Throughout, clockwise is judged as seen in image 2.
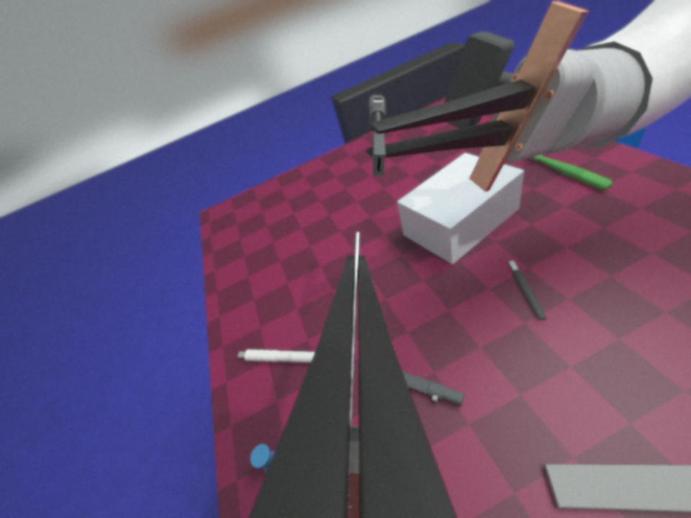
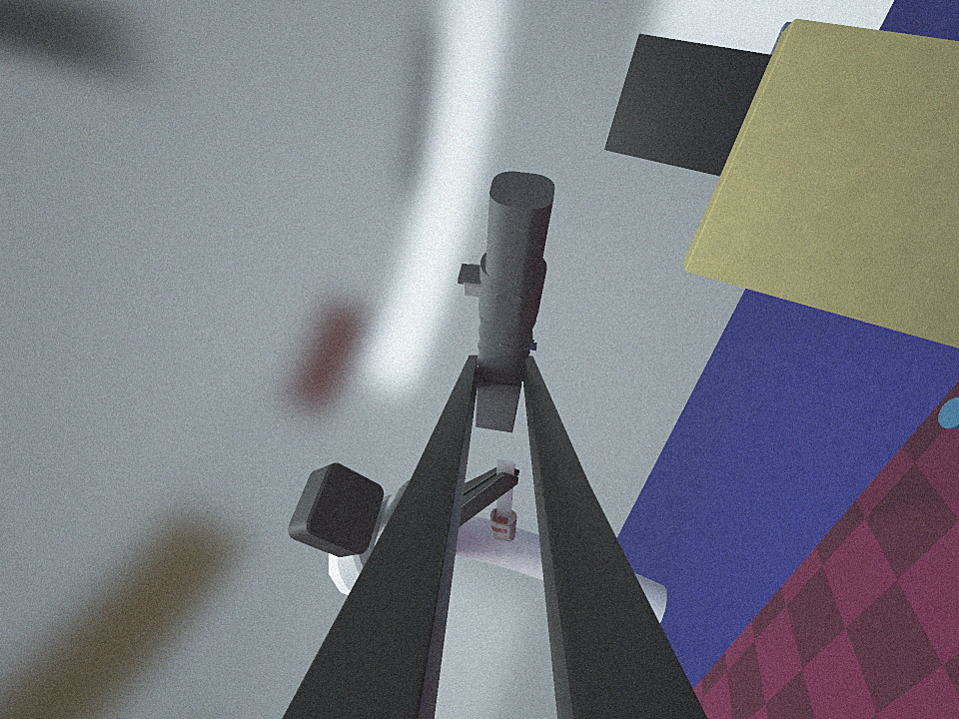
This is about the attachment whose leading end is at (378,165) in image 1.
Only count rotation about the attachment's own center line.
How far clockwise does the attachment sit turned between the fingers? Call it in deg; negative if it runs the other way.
6.7
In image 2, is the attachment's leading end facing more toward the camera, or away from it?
Away
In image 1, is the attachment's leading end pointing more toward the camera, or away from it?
Toward
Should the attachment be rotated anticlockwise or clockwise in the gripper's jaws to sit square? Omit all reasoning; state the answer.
Anticlockwise
